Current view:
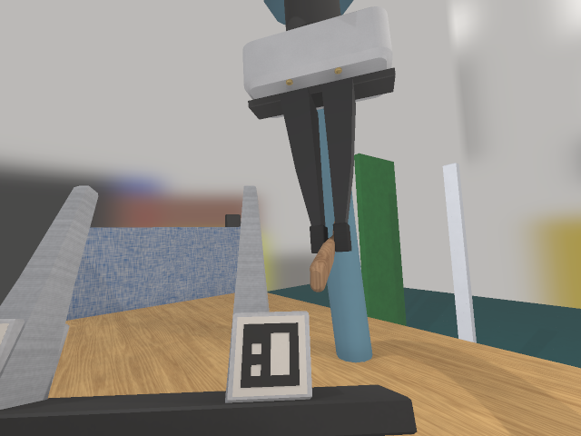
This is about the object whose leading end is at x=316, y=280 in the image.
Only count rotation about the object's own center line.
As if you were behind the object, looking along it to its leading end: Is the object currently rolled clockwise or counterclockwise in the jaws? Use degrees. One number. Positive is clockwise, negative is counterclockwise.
-6
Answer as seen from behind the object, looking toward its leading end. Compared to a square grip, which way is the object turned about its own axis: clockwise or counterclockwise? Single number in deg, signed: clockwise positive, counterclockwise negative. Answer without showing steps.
-6
